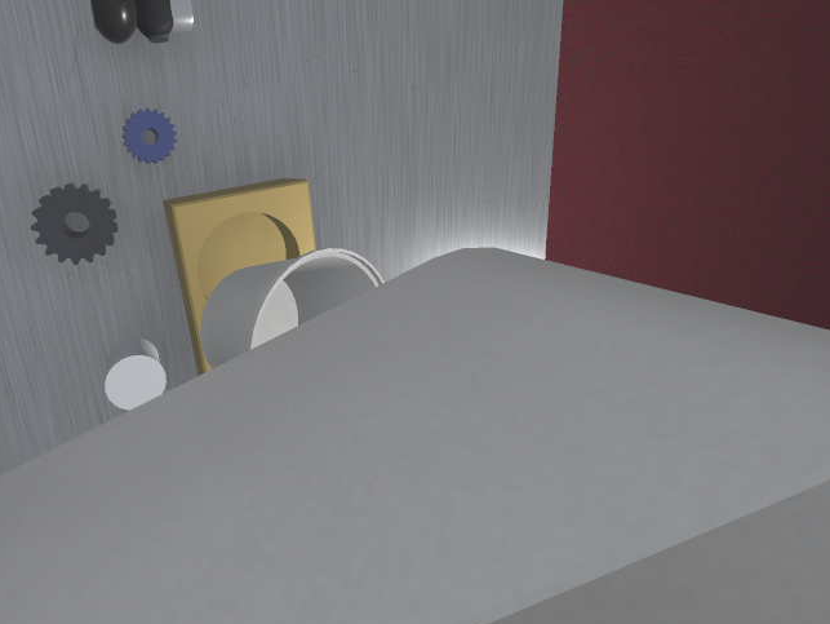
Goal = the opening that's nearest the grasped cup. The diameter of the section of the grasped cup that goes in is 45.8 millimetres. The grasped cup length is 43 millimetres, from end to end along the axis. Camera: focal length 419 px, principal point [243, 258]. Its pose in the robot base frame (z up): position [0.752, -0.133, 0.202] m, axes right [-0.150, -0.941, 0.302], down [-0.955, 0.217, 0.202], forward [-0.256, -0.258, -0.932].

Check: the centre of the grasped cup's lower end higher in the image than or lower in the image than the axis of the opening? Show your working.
Leading end at [253, 325], opening at [250, 266]
Gap along the axis ≈ 28.7 mm
Pushed straight in, it lands at [232, 302]
Its miss has a component of 34.7 px toward the bottom of the picture
Scale that way ≈ 2.15 px/mm
Offset = 34.7 / 2.15 = 16.1 mm
Answer: lower

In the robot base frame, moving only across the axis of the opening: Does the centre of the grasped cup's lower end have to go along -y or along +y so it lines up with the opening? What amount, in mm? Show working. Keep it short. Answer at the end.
Move right ≈ 8.6 mm, along [-0.16, -0.99, 0.00]
Move toward the bottom of the picture ≈ -16.2 mm, along [-0.99, 0.16, 0.00]
y: 8.6 × -0.99 + -16.2 × 0.16 = -11.1 mm
Answer: 11.1 mm -y

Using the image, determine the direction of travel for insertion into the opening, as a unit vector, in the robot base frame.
[0.00, 0.00, -1.00]

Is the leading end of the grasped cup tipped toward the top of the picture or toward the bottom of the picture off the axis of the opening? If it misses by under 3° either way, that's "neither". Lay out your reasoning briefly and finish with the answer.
Leading end at [253, 325]
10 mm back along its center line: [268, 329]
If it were straight, that would be at [261, 334]
The difference has a component of 3.8 px toward the top of the picture
At about 2.57 px/mm, that's 3.8 / 2.57 = 1.5 mm
Its back end leans asin(1.5 / 10) = 9° that way, so its leading end points toward the bottom of the picture
Answer: down

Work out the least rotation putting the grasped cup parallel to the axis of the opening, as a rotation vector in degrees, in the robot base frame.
[-17, -6, 0]

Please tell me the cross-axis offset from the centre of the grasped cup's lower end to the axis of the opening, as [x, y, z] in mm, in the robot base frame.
[14.6, -11.0, 0.0]

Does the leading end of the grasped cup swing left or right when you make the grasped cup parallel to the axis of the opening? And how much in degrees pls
16° right

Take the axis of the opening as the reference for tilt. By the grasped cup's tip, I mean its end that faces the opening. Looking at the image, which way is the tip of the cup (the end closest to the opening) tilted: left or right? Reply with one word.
left
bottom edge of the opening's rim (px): [250, 318]
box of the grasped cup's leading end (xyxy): [200, 266, 298, 384]
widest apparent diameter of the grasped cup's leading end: 119 px
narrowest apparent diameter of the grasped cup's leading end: 96 px
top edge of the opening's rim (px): [250, 212]
